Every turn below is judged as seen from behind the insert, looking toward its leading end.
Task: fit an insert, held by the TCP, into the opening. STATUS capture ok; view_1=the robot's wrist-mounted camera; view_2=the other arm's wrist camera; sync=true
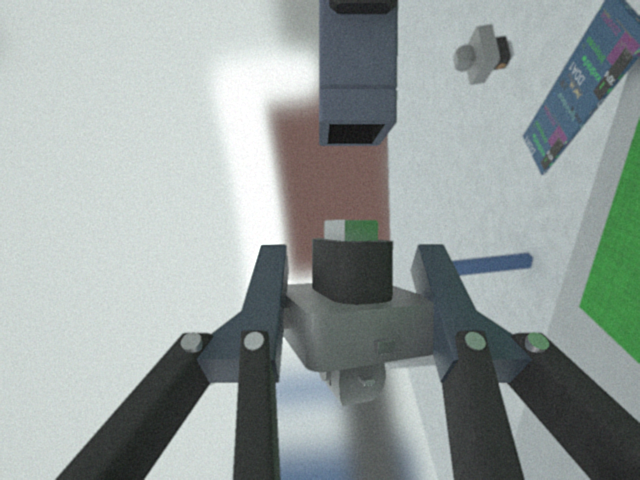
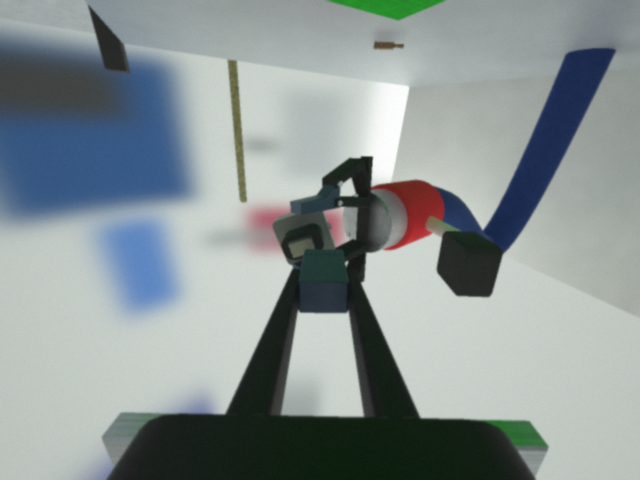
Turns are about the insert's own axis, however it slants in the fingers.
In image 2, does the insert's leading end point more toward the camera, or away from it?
Toward
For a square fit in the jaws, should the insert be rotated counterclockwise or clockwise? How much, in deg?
Counterclockwise, 19.3°
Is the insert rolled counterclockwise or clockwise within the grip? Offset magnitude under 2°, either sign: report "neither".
Clockwise
